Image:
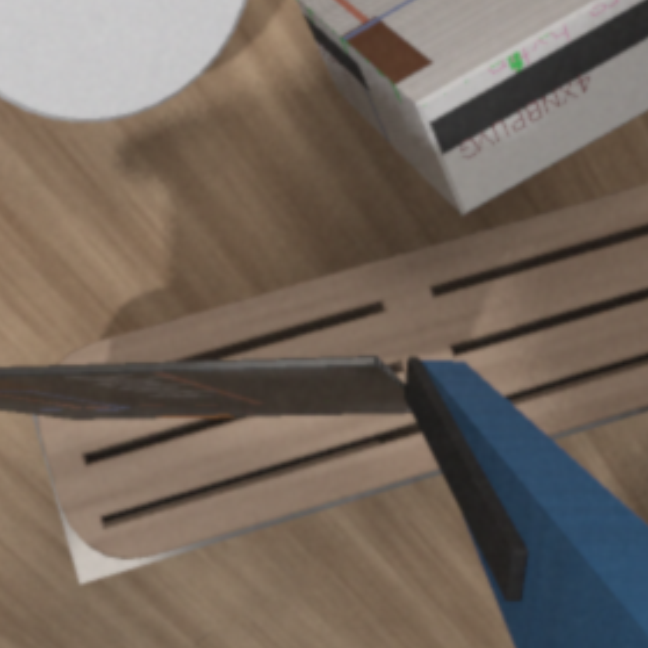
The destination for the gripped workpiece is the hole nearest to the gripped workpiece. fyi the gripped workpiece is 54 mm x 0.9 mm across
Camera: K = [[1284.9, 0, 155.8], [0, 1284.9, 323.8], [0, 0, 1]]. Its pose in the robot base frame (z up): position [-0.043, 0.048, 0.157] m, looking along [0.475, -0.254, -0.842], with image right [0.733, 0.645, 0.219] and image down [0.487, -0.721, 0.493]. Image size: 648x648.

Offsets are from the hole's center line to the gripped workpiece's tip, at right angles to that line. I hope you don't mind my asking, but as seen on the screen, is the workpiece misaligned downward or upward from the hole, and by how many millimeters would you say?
Downward, 2.4 mm
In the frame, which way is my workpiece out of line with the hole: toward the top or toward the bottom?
bottom
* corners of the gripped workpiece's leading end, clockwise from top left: (83, 414), (419, 407), (419, 413), (83, 420)
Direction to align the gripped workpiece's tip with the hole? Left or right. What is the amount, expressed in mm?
1.9 mm right
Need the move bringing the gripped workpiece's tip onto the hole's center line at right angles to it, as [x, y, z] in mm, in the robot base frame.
[0.5, 2.8, -1.2]
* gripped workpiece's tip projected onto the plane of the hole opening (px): (234, 426)
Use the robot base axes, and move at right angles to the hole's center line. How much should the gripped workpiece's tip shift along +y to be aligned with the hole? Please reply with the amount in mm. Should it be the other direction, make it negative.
2.8
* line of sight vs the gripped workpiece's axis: 11 degrees
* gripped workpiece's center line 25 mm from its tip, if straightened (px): (265, 392)
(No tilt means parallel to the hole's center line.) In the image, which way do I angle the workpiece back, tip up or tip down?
Tip down
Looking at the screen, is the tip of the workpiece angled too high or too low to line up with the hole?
Too high
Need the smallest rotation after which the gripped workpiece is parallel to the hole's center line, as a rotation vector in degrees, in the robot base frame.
[-10, 9, -11]
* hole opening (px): (246, 411)
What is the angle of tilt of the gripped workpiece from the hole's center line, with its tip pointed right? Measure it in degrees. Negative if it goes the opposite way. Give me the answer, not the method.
17
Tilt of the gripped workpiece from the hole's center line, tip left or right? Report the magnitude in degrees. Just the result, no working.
17 degrees right
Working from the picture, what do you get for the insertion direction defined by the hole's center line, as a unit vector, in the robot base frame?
[0.53, -0.41, -0.75]
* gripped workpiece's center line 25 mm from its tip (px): (210, 405)
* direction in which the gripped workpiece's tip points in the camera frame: [0.25, 0.11, 0.96]
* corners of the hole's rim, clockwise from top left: (86, 452), (398, 360), (402, 371), (89, 463)
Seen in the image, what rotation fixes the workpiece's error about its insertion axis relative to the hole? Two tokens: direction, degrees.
anticlockwise 17
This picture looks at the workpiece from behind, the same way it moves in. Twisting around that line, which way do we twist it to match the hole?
Counterclockwise.
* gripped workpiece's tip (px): (245, 414)
